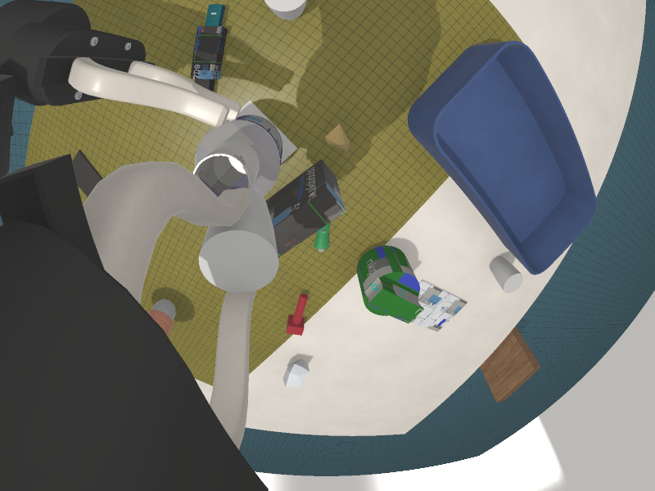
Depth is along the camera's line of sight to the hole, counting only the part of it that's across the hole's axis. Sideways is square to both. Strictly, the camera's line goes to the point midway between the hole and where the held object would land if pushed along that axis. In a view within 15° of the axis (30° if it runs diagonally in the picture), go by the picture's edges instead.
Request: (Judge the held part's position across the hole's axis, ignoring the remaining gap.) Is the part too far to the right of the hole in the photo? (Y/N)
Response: Y
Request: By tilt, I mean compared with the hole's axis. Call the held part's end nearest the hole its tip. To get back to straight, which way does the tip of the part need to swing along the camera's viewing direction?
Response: Away from the camera
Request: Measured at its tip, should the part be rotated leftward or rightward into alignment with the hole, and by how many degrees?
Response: Rightward, 8°
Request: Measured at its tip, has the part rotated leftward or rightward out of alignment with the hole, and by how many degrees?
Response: Leftward, 8°
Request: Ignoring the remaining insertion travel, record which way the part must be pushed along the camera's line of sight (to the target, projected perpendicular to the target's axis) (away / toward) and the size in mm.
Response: Toward, 2.5 mm
